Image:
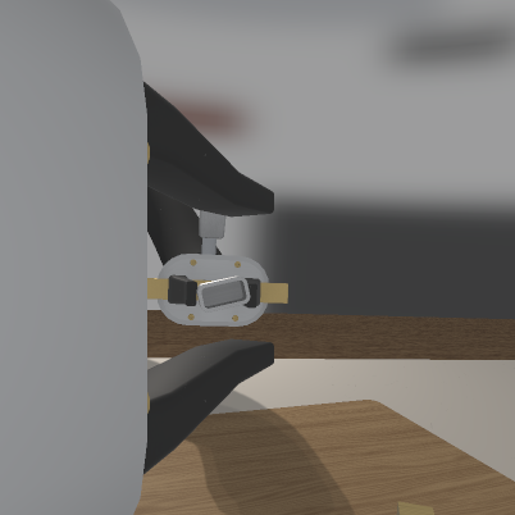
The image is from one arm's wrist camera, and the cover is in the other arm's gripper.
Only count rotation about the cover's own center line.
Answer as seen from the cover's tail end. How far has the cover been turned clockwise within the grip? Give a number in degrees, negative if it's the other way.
15

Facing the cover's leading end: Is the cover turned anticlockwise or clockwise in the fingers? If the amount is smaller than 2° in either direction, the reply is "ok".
Anticlockwise

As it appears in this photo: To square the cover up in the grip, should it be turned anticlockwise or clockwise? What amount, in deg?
Clockwise, 15°

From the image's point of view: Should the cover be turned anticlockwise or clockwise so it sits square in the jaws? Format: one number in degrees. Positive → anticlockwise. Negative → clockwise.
-15
